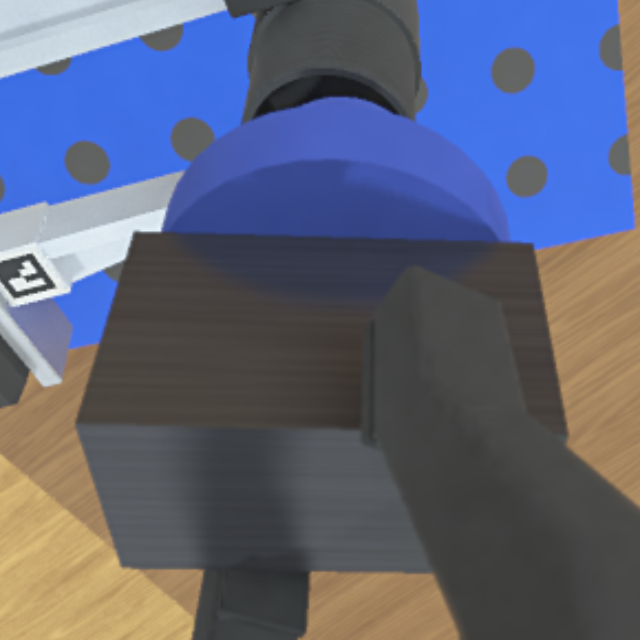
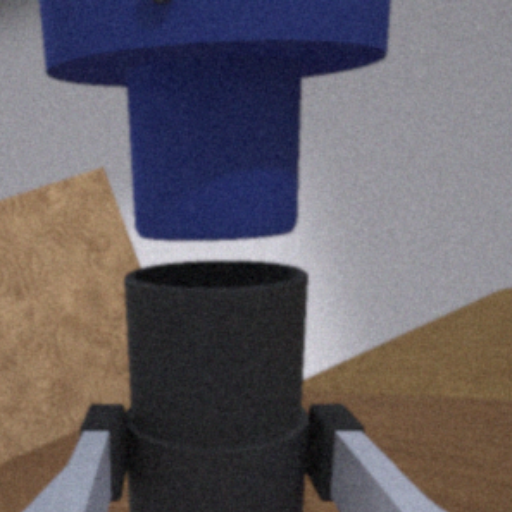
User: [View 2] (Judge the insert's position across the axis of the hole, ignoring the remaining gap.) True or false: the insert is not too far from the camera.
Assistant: False

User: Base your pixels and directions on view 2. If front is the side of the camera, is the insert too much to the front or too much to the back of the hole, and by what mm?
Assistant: Too much to the back, 3 mm.

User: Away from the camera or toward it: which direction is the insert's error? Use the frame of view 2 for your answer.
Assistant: Away from the camera.
